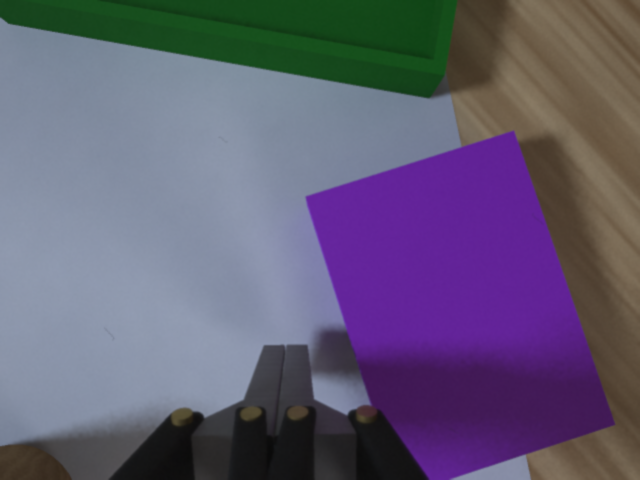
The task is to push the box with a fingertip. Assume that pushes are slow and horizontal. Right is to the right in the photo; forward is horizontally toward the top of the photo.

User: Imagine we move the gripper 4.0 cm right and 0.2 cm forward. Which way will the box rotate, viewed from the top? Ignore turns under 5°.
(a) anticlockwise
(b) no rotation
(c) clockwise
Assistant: a

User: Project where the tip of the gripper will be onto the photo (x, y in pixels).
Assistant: (421, 361)

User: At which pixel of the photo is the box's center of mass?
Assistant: (449, 306)

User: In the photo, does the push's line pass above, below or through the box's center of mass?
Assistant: Below it

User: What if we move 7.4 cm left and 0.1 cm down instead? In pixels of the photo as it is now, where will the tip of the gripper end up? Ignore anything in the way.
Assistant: (40, 366)
